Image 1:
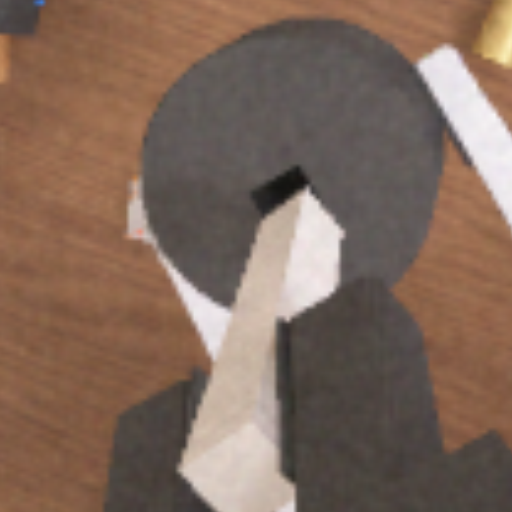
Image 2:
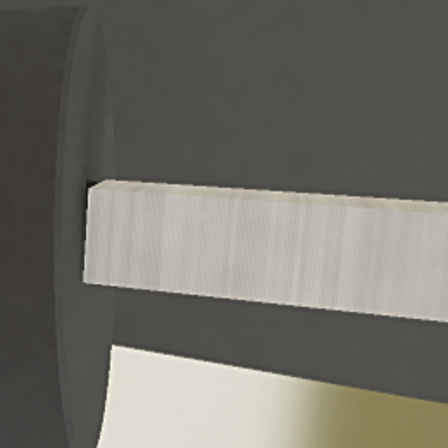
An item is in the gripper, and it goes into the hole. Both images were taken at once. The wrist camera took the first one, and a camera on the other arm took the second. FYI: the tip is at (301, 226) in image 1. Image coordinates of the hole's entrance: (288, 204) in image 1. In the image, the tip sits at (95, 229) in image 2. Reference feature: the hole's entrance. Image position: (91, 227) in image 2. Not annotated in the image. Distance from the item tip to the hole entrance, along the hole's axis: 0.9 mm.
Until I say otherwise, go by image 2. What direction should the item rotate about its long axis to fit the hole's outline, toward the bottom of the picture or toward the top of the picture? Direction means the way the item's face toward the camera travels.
up
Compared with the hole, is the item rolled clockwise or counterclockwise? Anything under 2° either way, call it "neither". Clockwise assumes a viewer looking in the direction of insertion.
counterclockwise
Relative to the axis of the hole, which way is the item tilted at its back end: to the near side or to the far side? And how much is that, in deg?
near side, 4°
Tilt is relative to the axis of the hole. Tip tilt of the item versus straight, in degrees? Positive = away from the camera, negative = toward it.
+4°
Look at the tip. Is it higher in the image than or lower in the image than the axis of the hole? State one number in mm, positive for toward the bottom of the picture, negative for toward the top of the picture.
0
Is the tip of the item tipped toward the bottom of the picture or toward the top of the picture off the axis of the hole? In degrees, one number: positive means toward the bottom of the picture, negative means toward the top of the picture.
-5
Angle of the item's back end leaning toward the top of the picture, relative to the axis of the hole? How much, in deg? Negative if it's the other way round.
-5
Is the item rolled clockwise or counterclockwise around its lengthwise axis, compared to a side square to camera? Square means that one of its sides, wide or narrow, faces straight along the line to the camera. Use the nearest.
counterclockwise
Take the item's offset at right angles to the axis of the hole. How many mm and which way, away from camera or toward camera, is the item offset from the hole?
4 mm toward the camera.
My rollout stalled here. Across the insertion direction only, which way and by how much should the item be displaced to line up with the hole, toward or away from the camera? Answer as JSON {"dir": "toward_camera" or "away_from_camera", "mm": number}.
{"dir": "away_from_camera", "mm": 4}
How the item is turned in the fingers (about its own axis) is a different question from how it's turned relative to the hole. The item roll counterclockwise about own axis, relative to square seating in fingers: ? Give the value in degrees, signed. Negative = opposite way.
+5
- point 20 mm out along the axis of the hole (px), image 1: (265, 237)
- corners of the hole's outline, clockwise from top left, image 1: (247, 193), (298, 164), (330, 215), (279, 243)
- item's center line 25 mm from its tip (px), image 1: (290, 275)
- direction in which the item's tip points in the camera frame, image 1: [0.10, -0.18, 0.98]
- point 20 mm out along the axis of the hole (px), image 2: (286, 228)
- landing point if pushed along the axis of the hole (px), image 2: (87, 229)
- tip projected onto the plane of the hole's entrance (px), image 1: (302, 224)
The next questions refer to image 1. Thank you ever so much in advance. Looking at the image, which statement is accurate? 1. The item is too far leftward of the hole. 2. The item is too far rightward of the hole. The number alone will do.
2
